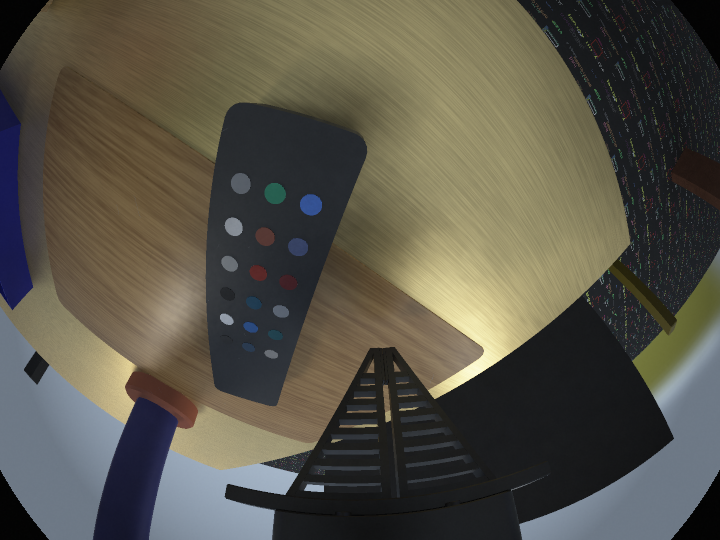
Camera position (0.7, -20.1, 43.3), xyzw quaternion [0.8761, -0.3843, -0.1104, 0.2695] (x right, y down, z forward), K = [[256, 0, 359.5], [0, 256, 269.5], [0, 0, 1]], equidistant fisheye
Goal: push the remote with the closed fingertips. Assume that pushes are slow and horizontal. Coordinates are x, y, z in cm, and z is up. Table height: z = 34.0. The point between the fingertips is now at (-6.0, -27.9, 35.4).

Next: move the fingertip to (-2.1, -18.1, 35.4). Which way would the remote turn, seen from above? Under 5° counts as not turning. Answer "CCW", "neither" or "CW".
CCW
